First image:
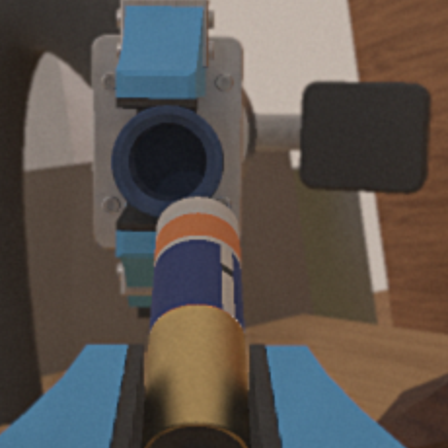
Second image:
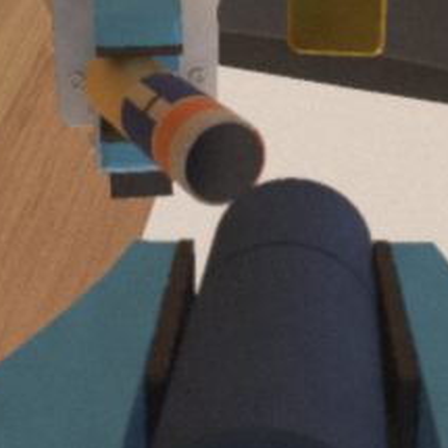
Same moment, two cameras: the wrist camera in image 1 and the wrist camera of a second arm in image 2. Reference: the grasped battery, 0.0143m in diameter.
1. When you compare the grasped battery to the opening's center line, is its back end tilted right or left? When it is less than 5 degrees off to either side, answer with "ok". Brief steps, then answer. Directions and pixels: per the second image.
Leading end at (224, 162)
50 mm back along its center line: (119, 80)
If it were straight, that would be at (253, 73)
The difference has a component of 127.3 px left
At about 5.09 px/mm, that's 127.3 / 5.09 = 25.0 mm
Its back end leans asin(25.0 / 50) = 30° that way, so its leading end points right
Final answer: left

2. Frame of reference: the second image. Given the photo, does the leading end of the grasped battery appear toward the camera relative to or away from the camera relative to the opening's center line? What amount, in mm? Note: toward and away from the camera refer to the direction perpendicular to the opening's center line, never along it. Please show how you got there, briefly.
Leading end at (224, 162), opening at (292, 251)
Gap along the axis ≈ 17.1 mm
Pushed straight in, it lands at (210, 208)
Its miss has a component of 25.1 px toward the camera
Scale that way ≈ 6.79 px/mm
Offset = 25.1 / 6.79 = 3.7 mm
Final answer: toward, 3.7 mm
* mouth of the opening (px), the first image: (167, 162)
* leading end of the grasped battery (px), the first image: (197, 229)
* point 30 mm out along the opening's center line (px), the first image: (161, 167)
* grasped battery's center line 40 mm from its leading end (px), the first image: (196, 403)
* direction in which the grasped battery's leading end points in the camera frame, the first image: [-0.01, -0.56, 0.83]
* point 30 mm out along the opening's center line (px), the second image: (301, 170)
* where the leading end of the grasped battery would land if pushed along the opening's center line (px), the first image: (198, 220)

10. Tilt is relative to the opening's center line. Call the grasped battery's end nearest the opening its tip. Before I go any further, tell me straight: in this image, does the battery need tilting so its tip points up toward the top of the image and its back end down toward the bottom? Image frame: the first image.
No
